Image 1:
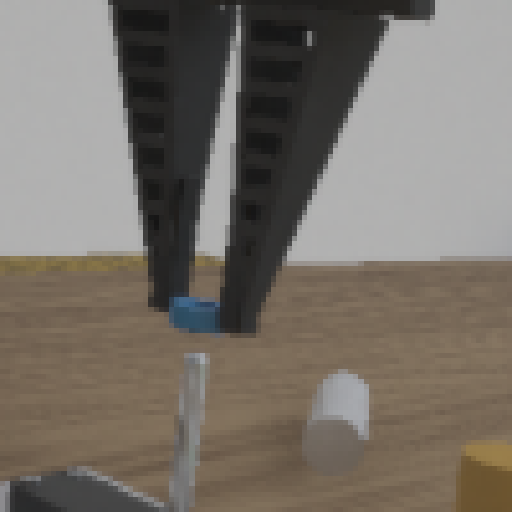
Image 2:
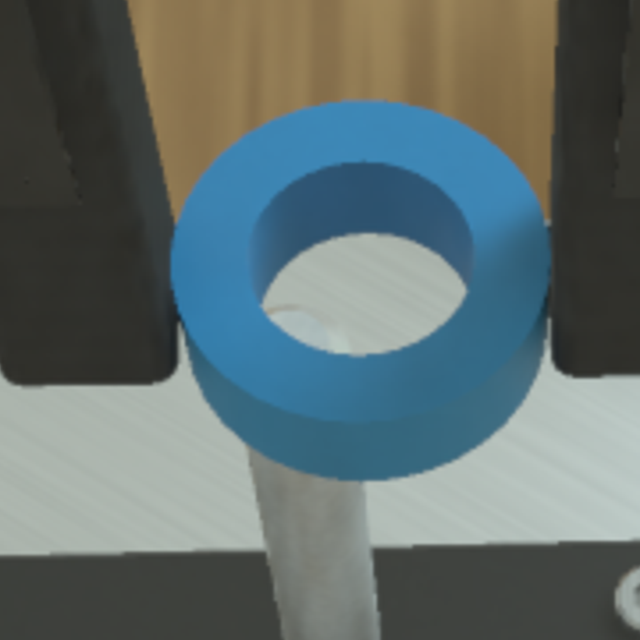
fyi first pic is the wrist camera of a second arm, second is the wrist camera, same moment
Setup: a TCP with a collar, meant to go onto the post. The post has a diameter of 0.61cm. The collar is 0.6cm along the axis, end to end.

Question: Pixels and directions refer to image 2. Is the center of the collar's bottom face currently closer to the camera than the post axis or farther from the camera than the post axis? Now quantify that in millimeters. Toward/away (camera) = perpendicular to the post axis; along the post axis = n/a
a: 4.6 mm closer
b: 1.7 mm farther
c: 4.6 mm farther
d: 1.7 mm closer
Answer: a
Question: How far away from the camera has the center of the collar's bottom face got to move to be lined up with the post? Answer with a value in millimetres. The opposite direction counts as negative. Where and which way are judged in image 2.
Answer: 4.6
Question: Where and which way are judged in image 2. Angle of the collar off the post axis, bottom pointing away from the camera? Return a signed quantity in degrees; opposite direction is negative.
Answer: 0
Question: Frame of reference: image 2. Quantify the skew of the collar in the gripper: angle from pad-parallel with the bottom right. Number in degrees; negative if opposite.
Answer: 0
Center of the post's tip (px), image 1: (197, 355)
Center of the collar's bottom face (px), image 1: (201, 326)
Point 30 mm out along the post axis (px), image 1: (211, 238)
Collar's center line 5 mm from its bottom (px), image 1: (203, 307)
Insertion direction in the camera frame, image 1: [-0.12, 0.98, 0.14]
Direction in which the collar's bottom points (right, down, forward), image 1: [-0.12, 0.98, 0.14]
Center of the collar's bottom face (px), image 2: (366, 325)
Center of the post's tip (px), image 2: (288, 346)
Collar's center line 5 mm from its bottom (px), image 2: (361, 263)
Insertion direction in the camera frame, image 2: [0.00, 0.36, 0.93]
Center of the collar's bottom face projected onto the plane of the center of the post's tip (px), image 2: (375, 418)
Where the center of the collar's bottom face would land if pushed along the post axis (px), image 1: (197, 360)
